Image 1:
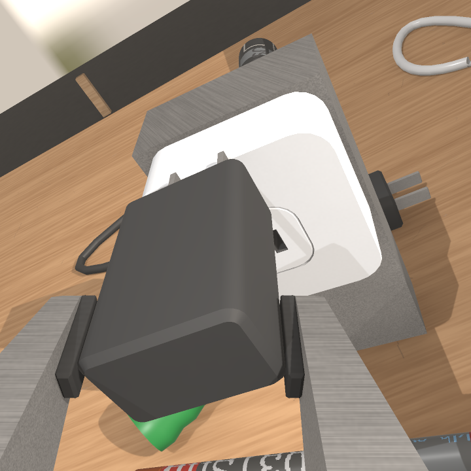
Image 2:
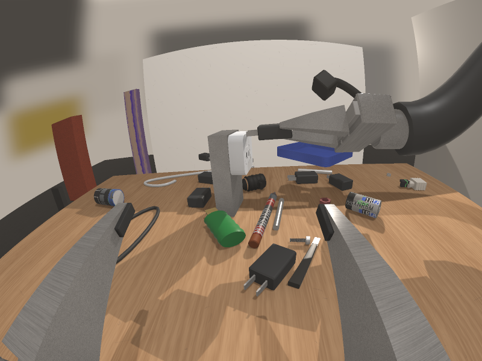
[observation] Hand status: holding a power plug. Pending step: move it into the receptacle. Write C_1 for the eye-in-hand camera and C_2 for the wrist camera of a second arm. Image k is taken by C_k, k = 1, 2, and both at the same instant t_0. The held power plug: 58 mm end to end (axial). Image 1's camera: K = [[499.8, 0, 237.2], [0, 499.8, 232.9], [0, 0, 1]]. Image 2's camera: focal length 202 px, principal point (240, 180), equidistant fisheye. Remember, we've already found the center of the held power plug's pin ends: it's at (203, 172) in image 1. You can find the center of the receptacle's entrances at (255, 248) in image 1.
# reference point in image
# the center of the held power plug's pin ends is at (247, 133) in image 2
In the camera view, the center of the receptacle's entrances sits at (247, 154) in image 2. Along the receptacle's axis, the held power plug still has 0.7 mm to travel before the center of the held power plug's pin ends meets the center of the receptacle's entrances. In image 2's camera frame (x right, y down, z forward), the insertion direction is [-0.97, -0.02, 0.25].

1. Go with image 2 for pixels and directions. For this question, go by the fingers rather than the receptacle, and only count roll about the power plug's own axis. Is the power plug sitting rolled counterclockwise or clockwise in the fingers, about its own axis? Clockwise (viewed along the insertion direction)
counterclockwise
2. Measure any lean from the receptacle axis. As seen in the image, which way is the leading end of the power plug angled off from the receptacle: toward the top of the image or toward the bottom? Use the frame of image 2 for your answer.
bottom
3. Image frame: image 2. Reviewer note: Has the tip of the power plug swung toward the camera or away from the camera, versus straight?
The tip has swung 3.0° toward the camera.
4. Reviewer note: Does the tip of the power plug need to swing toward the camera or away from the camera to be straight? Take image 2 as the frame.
The tip needs to swing 3.0° away from the camera.
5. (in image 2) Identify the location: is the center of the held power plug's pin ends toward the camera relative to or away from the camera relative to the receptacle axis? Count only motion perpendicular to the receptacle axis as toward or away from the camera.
toward
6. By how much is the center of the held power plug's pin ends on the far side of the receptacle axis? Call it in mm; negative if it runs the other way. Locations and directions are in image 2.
-5.4
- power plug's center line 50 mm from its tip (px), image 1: (185, 336)
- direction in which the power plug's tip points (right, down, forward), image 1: [0.00, -0.61, 0.79]
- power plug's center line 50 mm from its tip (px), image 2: (285, 130)
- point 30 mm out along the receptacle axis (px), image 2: (270, 154)
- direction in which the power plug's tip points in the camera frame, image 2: [-0.98, 0.05, 0.21]
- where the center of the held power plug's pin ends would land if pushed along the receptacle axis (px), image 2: (246, 133)
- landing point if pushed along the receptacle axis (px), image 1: (203, 170)
